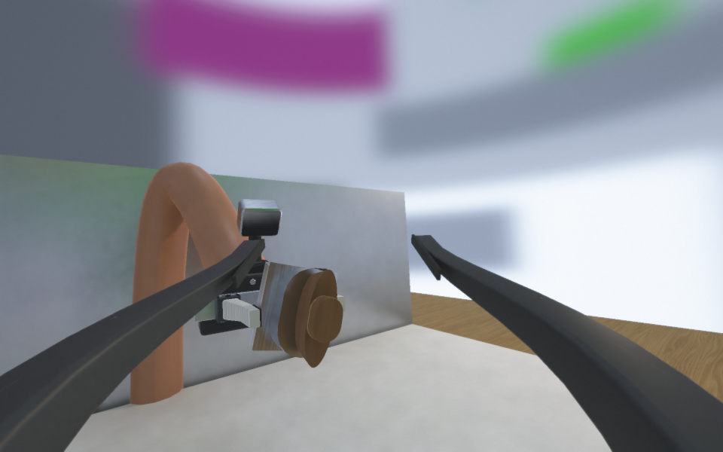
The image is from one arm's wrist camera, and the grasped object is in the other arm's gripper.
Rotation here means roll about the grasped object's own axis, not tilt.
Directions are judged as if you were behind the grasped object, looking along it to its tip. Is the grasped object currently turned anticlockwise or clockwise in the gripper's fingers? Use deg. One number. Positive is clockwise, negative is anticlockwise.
-13.5
